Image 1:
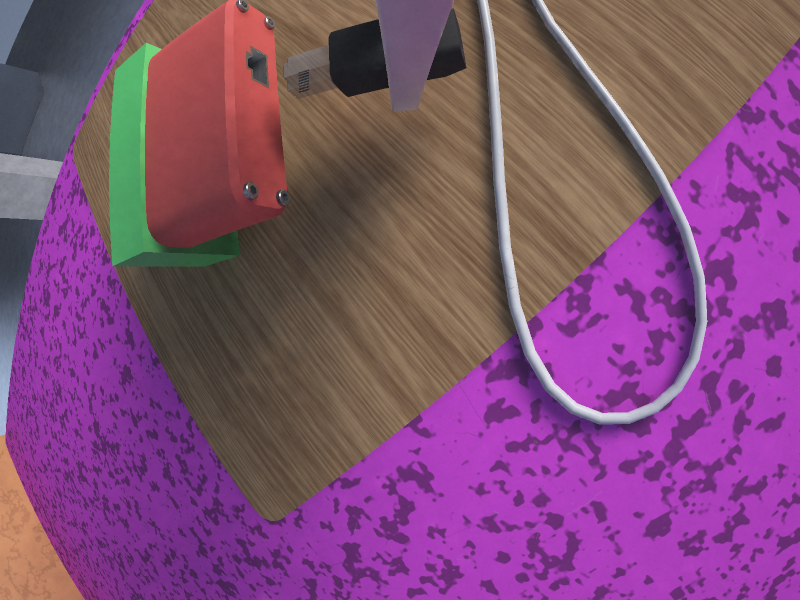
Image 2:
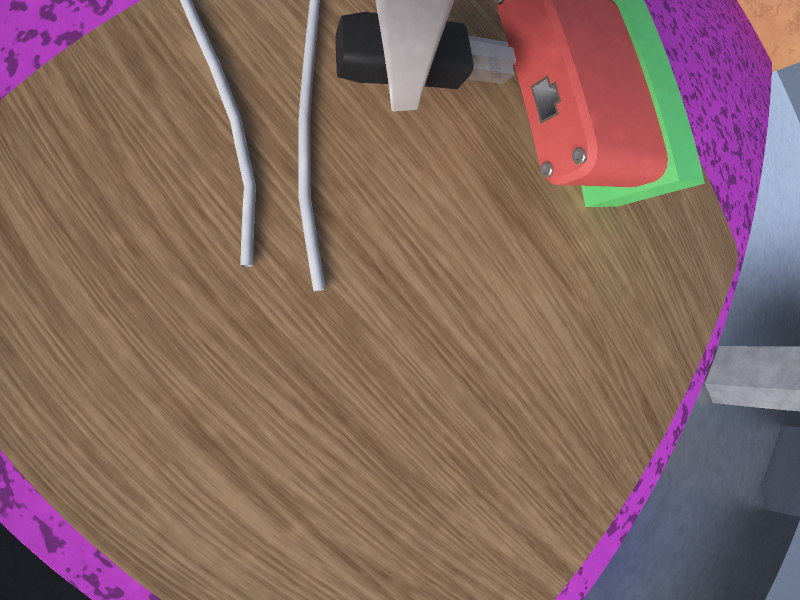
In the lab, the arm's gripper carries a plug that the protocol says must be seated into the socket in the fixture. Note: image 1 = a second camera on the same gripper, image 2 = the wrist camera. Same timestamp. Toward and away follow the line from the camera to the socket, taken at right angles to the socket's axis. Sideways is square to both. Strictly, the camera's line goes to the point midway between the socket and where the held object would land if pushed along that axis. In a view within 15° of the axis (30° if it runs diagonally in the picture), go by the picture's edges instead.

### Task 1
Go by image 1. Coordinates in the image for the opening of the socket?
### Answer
[259, 66]
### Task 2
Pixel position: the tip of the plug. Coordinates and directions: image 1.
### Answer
[292, 78]
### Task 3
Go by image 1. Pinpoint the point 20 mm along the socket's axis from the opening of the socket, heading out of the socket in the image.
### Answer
[310, 40]
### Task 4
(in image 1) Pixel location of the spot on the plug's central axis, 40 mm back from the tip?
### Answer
[423, 44]
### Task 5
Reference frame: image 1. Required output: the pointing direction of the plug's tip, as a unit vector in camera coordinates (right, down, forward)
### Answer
[-0.96, 0.08, 0.28]
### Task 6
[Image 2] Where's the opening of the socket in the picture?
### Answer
[544, 99]
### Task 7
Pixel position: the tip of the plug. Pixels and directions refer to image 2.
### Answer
[506, 63]
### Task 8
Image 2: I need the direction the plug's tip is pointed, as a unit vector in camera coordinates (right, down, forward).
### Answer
[0.96, -0.08, 0.28]
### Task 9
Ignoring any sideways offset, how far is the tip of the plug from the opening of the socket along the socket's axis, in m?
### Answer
0.0124 m
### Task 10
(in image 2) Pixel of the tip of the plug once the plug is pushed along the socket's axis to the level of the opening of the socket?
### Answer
[536, 69]
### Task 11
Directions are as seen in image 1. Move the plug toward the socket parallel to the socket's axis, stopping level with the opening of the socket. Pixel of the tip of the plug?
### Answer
[260, 94]
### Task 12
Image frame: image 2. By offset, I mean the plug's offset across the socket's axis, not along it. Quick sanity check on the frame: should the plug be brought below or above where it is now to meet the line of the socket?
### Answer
Below
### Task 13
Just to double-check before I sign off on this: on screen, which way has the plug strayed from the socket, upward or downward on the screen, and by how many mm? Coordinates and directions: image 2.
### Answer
Upward, 9.2 mm
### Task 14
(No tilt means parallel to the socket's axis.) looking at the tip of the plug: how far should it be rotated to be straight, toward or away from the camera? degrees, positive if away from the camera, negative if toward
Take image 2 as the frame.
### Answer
+8.6°
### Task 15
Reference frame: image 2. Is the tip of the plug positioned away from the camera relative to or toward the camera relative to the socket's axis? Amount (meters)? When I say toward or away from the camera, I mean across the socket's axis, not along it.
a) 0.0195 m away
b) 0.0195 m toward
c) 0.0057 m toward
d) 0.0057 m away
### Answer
d
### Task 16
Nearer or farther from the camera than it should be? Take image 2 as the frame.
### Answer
farther
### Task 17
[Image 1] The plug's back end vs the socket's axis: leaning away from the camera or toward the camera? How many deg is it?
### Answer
away, 3.1°
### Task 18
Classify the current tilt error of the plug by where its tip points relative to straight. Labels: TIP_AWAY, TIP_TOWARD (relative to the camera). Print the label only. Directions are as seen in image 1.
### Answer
TIP_TOWARD
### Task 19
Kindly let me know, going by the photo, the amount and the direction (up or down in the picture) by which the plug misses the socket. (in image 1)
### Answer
Down, 8.3 mm
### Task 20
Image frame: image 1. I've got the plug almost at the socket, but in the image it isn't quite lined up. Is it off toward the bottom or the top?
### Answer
bottom
